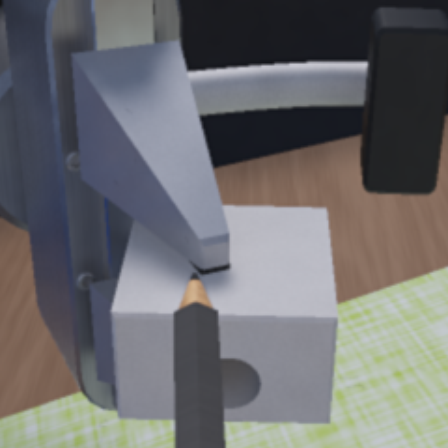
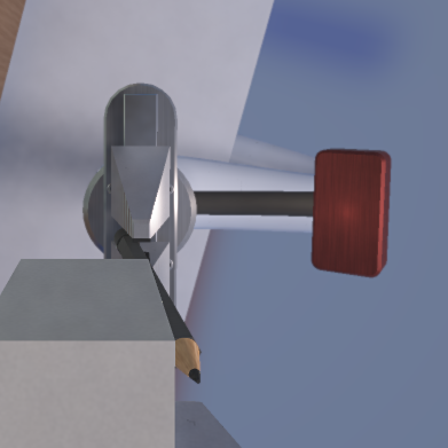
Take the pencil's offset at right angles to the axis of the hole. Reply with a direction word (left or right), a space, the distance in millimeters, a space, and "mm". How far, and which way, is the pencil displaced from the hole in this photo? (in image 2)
right 26.0 mm

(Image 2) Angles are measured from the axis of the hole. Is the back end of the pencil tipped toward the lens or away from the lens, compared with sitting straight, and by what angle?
Toward the lens, 5°

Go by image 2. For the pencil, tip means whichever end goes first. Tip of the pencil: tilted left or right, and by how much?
Right by 5°

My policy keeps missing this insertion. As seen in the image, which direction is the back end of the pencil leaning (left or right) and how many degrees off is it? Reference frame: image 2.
Left, 5 degrees

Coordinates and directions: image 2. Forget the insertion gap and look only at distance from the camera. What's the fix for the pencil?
Move it toward the camera.

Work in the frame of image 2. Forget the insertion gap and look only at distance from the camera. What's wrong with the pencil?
Too far from the camera.

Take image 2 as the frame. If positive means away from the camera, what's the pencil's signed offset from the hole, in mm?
+10.0 mm
